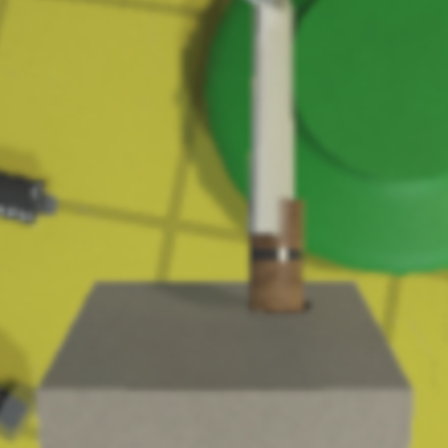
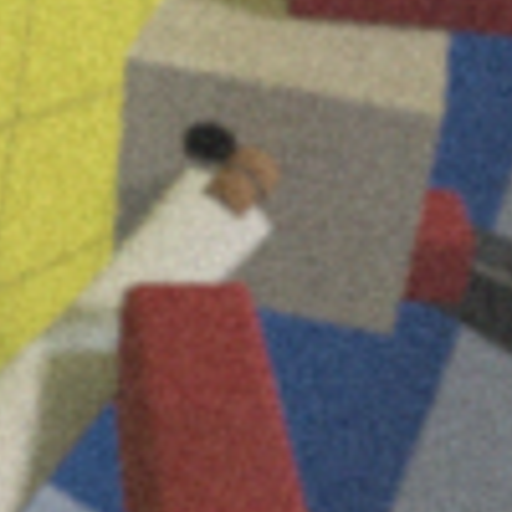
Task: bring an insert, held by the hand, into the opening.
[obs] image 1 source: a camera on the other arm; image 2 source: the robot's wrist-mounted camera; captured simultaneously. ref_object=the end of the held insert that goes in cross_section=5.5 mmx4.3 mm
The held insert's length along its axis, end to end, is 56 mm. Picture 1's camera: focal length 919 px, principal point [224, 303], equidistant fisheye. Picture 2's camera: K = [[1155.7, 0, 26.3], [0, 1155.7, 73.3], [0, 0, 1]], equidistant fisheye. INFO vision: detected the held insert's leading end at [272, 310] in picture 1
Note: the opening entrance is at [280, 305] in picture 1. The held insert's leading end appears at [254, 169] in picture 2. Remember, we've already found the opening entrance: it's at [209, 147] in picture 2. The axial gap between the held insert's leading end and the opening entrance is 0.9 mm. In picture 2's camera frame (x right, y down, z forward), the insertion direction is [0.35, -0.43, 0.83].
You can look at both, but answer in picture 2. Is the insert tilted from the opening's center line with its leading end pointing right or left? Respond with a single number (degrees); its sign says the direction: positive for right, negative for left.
12
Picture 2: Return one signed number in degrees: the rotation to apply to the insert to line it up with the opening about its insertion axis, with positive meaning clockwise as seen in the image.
-20
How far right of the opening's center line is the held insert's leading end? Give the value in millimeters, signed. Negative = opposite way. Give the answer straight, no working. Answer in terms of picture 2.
5.1
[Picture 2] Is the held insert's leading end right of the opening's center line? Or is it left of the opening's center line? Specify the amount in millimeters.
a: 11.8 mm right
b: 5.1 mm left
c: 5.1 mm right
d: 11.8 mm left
c
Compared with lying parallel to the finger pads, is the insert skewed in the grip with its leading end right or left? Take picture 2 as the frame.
Right
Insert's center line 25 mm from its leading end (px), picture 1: [273, 30]
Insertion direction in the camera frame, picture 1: [0.00, 0.96, 0.27]
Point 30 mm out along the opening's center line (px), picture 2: [126, 328]
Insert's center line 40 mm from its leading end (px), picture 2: [38, 405]
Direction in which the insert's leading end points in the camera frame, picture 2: [0.54, -0.38, 0.75]
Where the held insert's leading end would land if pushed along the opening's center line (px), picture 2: [256, 165]
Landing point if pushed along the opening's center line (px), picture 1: [271, 320]
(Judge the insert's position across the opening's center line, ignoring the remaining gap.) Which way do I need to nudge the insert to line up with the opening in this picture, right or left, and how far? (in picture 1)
Right, 0.7 mm
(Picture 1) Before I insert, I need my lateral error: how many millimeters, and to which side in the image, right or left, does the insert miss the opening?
0.7 mm, left
